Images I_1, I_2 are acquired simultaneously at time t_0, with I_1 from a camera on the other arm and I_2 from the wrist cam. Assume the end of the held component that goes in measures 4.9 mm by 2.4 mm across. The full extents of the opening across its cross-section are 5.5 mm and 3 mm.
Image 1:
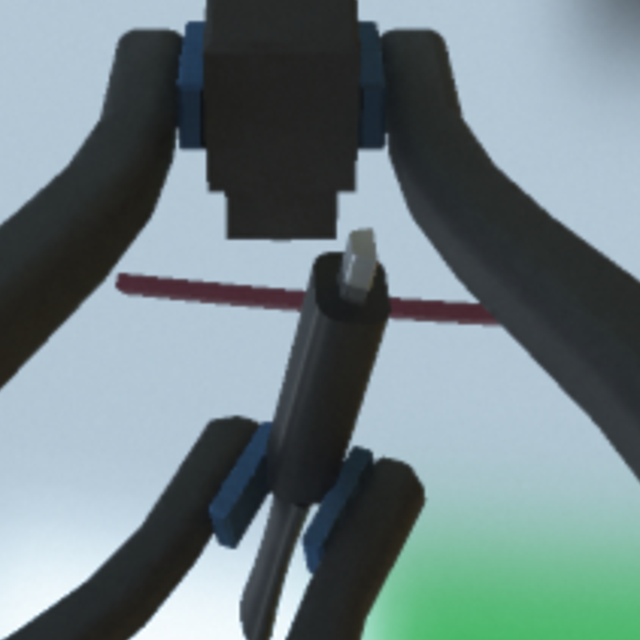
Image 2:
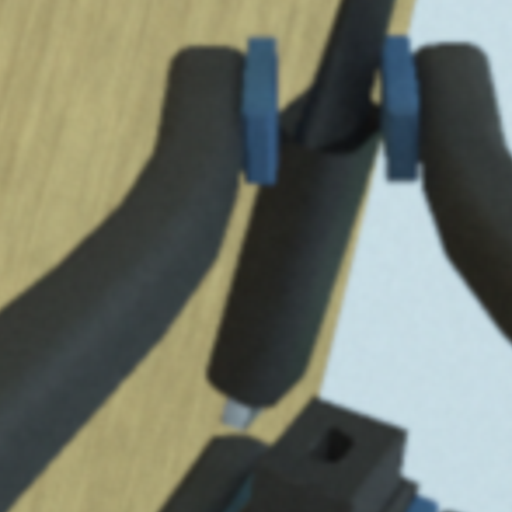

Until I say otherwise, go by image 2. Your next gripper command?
Tilt the held component's back end 9° to the left and 4° further from the camera, pivoting on its tip. Twist it 3° anticlockwise, as seen from its back end. Move the held component 8.5 mm to the right. Then guide it straight in.
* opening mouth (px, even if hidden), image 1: (281,198)
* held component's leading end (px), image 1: (363,243)
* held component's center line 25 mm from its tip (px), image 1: (316,412)
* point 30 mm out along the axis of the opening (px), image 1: (281,401)
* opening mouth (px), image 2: (332,445)
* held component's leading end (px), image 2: (243,415)
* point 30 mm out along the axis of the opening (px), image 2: (366,176)
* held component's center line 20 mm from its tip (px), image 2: (292,254)
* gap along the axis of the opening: 2.7 mm
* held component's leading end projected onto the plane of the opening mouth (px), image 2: (241,437)
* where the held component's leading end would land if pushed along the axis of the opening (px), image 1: (364,223)
